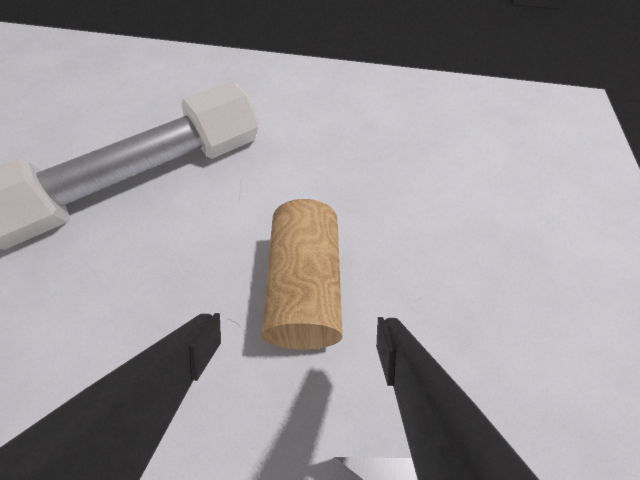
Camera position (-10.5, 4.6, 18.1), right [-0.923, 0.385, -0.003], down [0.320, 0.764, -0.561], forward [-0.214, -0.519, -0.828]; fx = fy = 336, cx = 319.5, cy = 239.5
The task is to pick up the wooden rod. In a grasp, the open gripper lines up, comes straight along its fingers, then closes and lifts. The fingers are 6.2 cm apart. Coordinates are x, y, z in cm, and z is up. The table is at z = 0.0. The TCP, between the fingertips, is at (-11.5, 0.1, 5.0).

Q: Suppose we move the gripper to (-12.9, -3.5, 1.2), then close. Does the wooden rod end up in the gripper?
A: Yes
